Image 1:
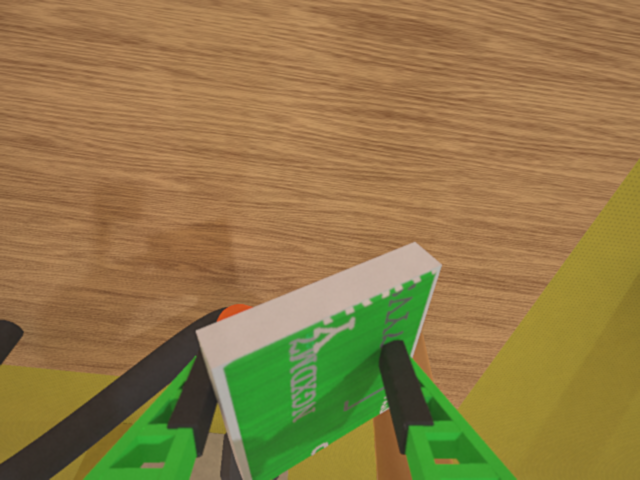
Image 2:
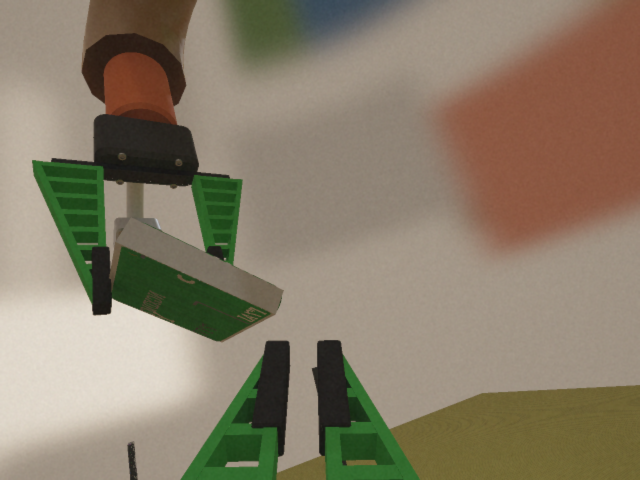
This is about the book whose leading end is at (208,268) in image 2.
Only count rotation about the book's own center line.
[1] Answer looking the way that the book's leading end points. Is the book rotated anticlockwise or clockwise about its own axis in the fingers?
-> Anticlockwise

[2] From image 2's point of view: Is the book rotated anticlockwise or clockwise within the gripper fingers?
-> Clockwise
